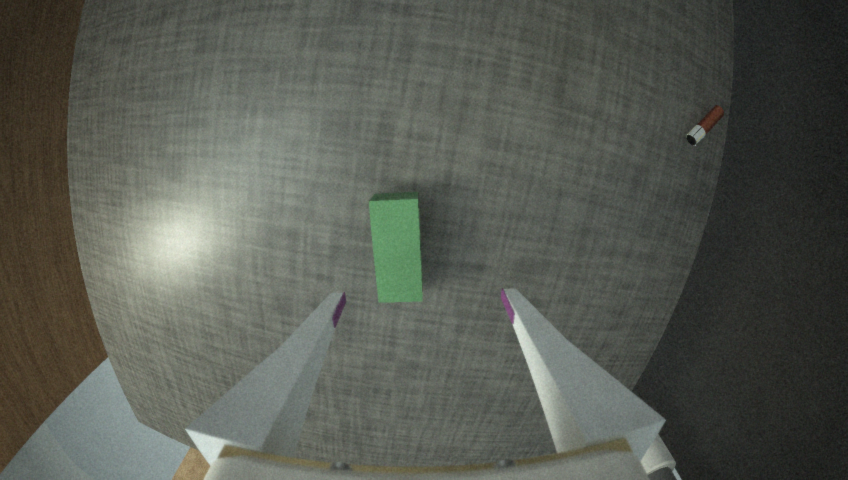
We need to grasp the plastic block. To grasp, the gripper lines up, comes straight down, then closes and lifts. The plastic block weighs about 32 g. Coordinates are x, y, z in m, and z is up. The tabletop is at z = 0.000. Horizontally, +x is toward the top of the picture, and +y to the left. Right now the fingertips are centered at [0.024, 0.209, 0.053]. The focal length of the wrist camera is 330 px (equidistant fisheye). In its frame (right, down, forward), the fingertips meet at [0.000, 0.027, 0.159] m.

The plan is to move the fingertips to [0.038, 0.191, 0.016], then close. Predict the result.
A finger hits the plastic block on the way in.

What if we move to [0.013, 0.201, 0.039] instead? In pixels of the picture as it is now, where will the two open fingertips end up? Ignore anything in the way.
[365, 302] and [506, 298]

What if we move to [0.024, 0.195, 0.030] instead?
[377, 277] and [515, 273]

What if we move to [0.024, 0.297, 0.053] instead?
[202, 289] and [322, 292]

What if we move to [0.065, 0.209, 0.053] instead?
[338, 216] and [508, 212]
